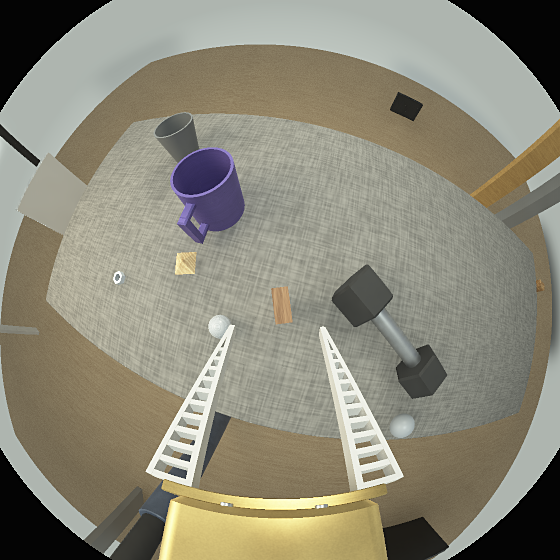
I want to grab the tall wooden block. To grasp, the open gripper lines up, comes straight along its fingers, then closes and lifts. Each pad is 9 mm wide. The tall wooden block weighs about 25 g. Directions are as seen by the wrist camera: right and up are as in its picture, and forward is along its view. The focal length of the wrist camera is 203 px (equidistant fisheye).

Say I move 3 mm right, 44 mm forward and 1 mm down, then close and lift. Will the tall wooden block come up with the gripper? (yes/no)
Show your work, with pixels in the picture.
Open fingertips: (247, 320) and (314, 321)
Their height above the table: 53 mm
Way in: clear.
The fingers overlap it by 9 mm from their tips.
Width at the pads: 14 mm
Once gripped, the pads press on it head-on.
Weight: about 25 g
Center of mass: (280, 308)
The pads can hold that.
Answer: yes
